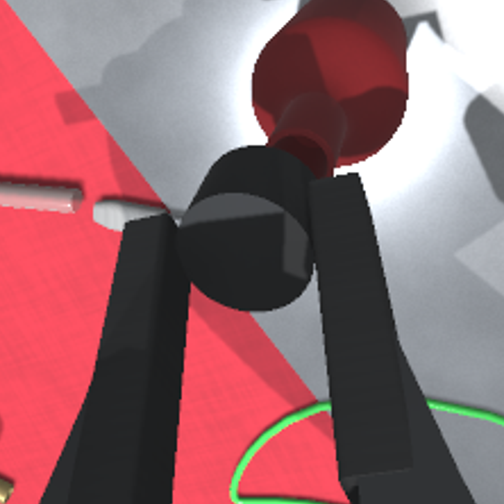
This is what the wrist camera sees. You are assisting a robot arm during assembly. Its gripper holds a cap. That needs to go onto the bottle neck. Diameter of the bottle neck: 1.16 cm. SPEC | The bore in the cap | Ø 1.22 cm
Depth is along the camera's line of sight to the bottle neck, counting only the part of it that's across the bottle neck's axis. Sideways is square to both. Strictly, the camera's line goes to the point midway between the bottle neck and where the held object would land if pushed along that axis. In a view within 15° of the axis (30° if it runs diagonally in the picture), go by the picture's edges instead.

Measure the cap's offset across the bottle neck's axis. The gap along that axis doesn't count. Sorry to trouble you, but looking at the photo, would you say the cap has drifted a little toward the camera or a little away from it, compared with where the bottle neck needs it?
away
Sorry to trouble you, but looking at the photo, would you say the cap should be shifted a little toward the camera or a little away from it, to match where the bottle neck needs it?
toward
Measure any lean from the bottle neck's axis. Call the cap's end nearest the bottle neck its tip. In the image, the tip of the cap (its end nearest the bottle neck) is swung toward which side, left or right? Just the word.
left
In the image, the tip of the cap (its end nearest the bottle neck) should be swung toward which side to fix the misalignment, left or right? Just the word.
right
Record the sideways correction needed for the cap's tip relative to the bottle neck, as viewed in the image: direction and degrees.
Right, 3.5°
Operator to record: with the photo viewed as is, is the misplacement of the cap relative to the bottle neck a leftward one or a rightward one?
Leftward
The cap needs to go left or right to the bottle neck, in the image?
Right
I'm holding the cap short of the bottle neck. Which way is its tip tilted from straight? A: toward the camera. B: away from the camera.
A
